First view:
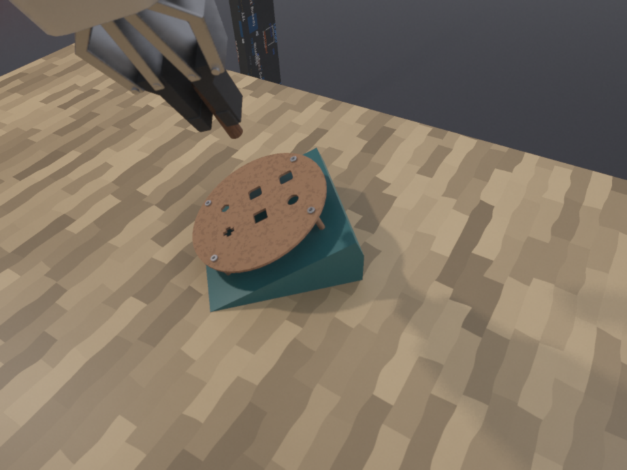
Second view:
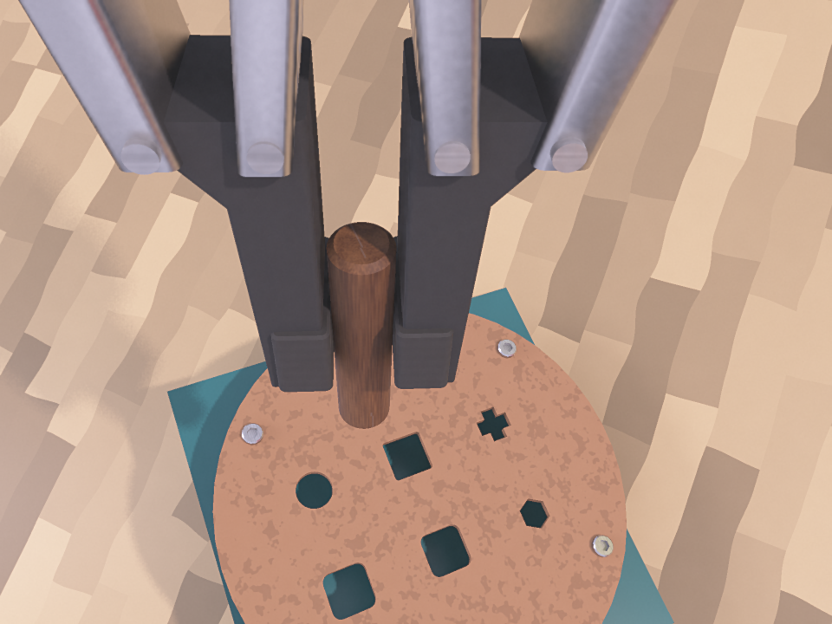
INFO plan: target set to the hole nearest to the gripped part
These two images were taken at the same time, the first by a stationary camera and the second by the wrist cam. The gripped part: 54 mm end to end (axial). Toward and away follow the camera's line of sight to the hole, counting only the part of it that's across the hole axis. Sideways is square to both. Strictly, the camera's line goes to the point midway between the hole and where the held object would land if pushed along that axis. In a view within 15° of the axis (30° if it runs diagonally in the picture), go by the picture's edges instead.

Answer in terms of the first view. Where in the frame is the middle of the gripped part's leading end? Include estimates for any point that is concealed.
(236, 134)

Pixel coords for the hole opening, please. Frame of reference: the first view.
(292, 199)

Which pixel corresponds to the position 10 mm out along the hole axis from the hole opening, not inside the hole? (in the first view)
(287, 191)

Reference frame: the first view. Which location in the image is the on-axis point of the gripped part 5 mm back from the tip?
(233, 129)

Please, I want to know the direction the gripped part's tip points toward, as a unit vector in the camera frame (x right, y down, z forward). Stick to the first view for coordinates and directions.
[0.31, 0.45, 0.84]

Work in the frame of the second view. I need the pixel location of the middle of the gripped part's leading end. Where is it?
(364, 408)

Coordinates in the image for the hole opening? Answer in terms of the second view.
(314, 490)

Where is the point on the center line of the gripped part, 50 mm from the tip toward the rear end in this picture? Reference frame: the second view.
(361, 258)

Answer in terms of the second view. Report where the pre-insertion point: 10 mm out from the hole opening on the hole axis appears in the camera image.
(315, 482)

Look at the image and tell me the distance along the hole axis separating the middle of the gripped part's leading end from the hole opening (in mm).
77.8 mm

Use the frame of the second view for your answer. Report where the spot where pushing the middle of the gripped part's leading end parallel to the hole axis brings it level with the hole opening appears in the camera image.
(341, 489)

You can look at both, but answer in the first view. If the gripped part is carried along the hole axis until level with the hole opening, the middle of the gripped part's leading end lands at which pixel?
(283, 201)

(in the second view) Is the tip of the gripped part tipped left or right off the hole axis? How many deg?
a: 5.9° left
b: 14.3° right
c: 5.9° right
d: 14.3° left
c

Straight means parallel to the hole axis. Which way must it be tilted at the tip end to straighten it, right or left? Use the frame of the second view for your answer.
left

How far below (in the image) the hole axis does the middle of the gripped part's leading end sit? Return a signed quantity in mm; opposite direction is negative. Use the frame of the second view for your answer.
-0.3

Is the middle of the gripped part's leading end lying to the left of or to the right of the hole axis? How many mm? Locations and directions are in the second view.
right, 8.2 mm

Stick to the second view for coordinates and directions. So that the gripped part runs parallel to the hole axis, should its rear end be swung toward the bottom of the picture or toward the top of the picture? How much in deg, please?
down, 9.3°

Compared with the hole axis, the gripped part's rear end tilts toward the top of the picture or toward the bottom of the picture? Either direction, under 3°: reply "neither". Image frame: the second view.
up

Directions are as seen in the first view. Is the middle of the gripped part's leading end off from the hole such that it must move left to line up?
no

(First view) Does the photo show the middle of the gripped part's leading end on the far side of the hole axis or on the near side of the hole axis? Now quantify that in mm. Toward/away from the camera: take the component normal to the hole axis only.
far side, 4.3 mm

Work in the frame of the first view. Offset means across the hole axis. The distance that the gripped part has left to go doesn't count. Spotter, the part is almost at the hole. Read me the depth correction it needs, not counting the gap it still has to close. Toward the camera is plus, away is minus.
+4.3 mm
